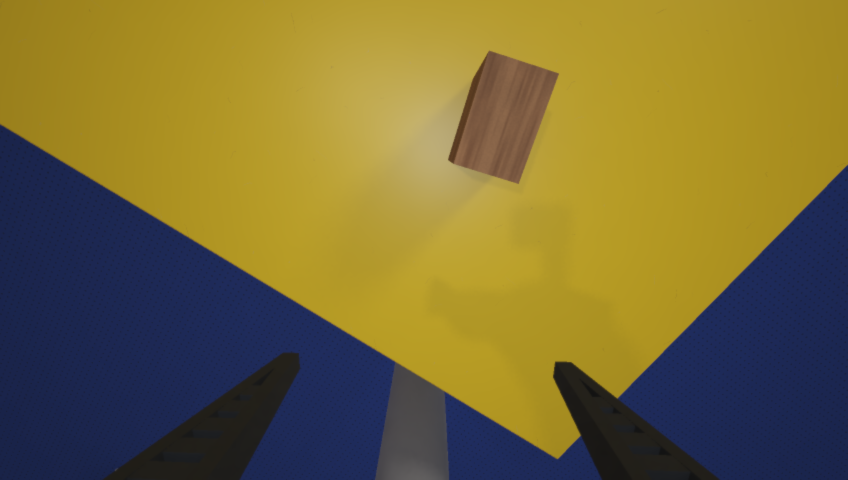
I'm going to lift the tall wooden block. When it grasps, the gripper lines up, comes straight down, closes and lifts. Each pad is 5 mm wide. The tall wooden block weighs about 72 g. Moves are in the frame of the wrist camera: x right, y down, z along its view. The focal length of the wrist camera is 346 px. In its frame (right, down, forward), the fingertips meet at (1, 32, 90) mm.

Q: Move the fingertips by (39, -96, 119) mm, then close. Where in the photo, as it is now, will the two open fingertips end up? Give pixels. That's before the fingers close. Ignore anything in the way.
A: (434, 132) and (543, 135)

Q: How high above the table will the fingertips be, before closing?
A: 23 mm

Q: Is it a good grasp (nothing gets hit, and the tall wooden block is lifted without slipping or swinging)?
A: Yes.

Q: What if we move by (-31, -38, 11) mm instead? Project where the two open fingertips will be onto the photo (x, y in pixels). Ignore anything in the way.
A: (207, 217) and (431, 223)

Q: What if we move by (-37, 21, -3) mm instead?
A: (148, 450) and (411, 460)
